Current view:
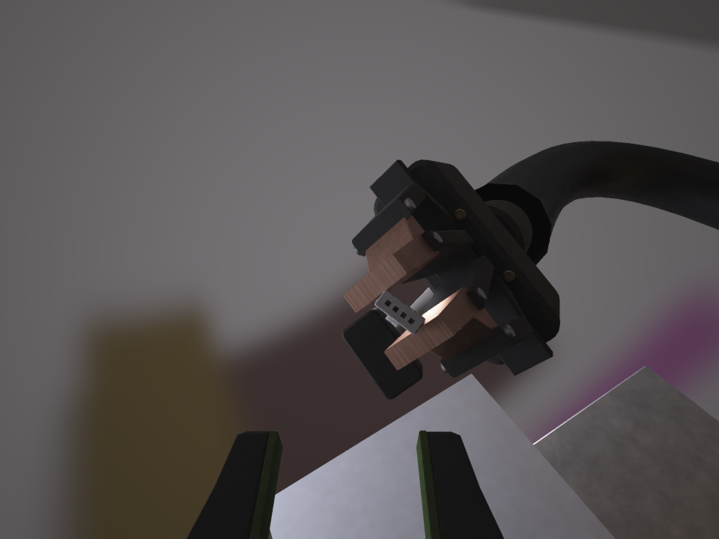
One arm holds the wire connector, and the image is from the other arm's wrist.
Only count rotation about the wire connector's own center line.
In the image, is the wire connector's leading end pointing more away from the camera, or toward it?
Toward

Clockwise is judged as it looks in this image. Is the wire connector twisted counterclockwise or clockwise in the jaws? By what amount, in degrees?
16° counterclockwise
